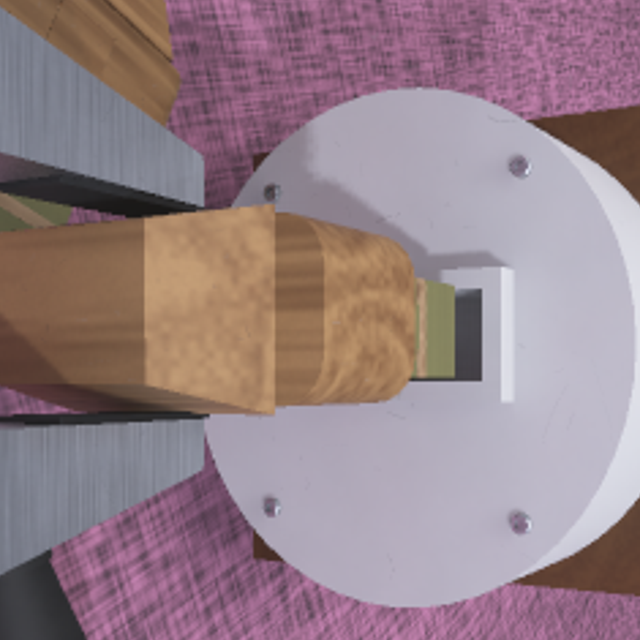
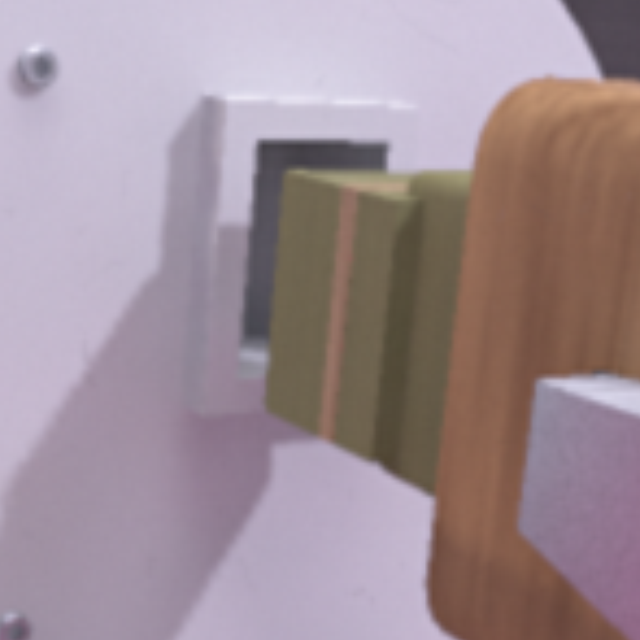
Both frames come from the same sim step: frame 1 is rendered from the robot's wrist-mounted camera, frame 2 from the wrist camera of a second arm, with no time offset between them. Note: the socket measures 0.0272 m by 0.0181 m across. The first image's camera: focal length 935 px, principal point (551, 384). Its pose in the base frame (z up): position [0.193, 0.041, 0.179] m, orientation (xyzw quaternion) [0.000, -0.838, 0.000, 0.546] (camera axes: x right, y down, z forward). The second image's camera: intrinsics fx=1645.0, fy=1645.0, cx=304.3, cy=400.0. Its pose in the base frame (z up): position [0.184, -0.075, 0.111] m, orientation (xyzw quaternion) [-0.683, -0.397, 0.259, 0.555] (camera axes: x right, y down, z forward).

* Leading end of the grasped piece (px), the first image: (398, 333)
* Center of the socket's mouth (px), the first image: (423, 335)
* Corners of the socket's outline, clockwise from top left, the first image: (366, 293), (482, 288), (482, 380), (366, 380)
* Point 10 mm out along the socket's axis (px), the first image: (395, 333)
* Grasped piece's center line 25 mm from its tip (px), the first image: (318, 326)
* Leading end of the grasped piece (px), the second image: (336, 288)
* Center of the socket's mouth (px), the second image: (314, 259)
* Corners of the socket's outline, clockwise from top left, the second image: (256, 138), (389, 141), (367, 369), (237, 379)
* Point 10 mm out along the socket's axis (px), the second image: (364, 276)
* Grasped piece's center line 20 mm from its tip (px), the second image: (447, 328)
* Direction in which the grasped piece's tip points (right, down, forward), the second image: [-0.55, -0.26, 0.79]
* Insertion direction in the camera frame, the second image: [-0.55, -0.26, 0.79]
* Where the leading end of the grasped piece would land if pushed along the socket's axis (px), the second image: (309, 279)
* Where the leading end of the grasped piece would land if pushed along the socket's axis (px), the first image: (413, 334)
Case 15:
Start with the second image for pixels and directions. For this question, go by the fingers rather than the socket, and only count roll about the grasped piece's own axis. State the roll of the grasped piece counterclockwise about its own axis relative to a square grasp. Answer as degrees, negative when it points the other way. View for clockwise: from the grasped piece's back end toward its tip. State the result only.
0
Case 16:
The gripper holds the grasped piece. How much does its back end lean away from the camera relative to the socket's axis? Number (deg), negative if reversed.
0
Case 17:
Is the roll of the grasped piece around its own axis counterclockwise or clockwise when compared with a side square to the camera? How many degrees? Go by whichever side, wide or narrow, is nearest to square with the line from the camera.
18° counterclockwise
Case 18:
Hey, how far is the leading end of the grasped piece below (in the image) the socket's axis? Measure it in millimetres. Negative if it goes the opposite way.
2
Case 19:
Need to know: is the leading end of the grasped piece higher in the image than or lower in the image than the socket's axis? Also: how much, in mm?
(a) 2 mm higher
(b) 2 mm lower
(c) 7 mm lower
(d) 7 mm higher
b
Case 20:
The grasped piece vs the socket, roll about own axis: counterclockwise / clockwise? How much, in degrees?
0°
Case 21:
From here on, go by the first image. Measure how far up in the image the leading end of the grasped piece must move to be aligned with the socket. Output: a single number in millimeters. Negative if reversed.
0
